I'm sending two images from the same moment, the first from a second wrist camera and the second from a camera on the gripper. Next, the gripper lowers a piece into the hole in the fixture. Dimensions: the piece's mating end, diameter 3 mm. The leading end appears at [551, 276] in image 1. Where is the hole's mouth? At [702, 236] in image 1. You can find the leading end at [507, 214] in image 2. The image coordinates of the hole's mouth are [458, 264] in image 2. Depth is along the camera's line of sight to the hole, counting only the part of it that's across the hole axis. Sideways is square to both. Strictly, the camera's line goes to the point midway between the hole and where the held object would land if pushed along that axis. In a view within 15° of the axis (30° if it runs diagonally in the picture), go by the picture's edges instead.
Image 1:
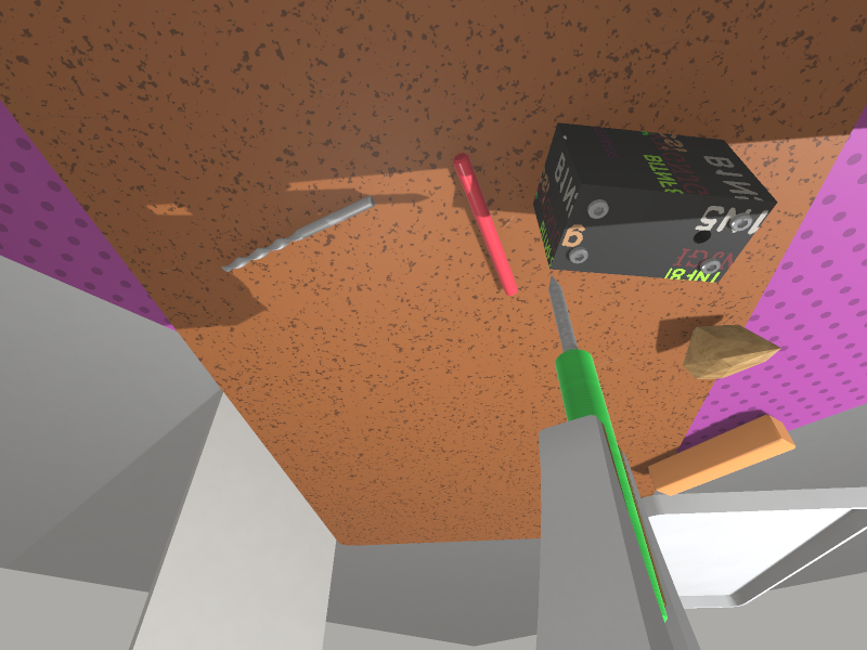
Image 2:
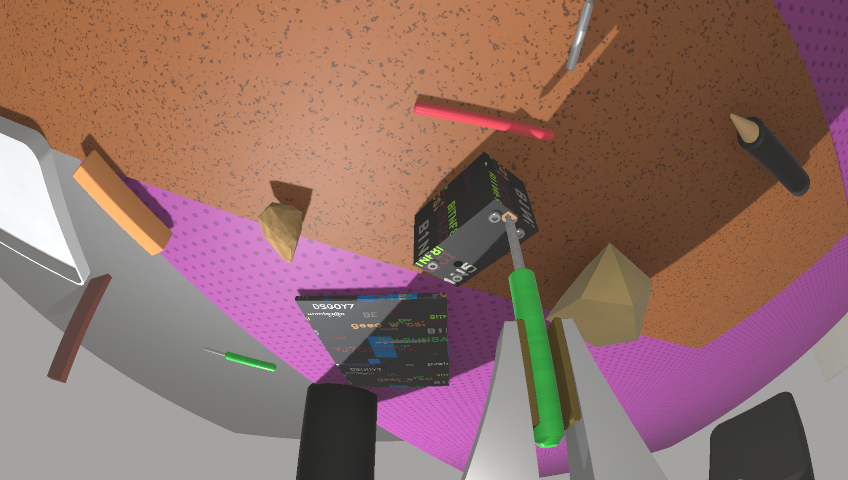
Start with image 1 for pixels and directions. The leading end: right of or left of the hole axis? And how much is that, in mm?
left, 33.3 mm
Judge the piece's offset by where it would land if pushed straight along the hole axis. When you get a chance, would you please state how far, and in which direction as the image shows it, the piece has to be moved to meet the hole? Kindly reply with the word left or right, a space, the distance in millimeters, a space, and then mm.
right 33.3 mm
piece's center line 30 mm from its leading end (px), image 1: [578, 380]
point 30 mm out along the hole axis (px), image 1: [762, 333]
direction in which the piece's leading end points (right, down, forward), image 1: [0.00, -0.73, 0.68]
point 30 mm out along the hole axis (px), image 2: [463, 330]
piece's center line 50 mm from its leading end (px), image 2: [536, 358]
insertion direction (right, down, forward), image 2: [0.00, -0.73, 0.68]
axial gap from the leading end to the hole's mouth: 6.4 mm
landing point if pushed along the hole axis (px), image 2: [504, 201]
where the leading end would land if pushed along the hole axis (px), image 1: [547, 258]
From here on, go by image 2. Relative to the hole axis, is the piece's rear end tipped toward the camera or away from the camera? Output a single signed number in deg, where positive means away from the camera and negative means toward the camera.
0
